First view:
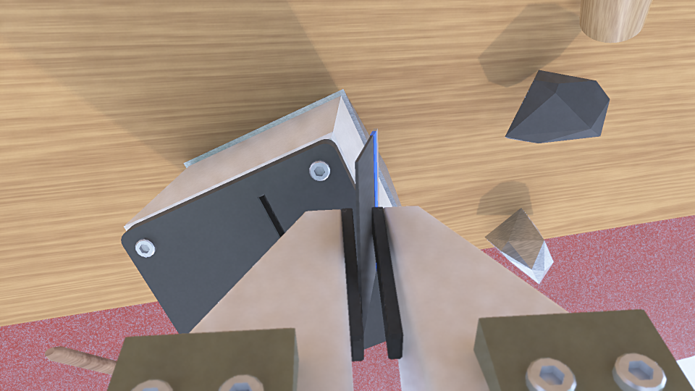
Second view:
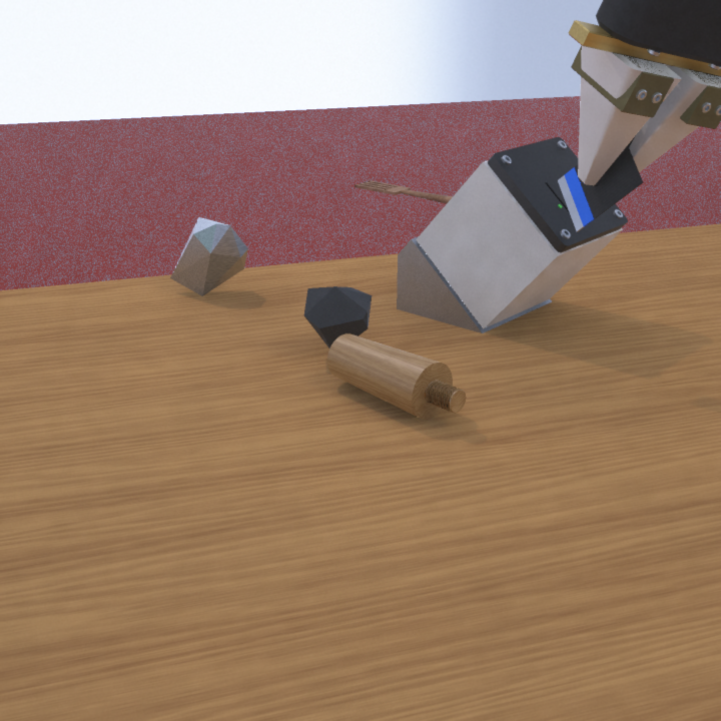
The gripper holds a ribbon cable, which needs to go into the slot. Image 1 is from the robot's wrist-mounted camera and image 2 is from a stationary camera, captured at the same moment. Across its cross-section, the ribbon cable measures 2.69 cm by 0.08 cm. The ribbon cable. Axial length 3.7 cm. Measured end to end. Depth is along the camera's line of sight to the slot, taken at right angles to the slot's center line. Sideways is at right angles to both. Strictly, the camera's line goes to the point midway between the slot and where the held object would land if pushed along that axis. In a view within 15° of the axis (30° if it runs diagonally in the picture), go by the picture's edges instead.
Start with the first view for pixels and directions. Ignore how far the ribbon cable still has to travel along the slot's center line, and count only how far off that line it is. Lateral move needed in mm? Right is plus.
-18.5 mm

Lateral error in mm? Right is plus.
18.5 mm

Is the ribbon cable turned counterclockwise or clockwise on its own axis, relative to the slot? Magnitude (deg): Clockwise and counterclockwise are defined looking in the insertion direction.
clockwise, 23°

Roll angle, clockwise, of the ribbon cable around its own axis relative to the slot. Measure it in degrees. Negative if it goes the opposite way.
23

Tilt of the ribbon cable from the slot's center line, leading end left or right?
right

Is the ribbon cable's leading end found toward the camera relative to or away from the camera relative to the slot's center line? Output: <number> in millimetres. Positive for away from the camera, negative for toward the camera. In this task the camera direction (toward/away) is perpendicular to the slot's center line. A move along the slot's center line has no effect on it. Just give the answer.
-22.5

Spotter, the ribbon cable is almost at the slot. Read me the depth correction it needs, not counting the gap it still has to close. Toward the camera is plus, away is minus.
-22.5 mm

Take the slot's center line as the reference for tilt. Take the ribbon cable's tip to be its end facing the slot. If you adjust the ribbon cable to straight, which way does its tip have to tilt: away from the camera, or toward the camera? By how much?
Toward the camera, 4 degrees
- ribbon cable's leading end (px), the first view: (377, 193)
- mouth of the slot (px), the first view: (286, 244)
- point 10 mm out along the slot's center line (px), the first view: (281, 261)
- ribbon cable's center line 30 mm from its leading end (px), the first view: (363, 238)
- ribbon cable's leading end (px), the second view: (567, 205)
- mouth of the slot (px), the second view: (564, 205)
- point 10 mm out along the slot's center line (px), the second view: (577, 191)
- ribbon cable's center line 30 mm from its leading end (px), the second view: (619, 165)
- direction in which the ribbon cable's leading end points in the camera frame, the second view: [-0.59, 0.46, 0.66]
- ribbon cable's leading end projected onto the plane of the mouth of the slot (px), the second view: (542, 231)
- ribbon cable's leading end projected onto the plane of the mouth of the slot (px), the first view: (374, 169)
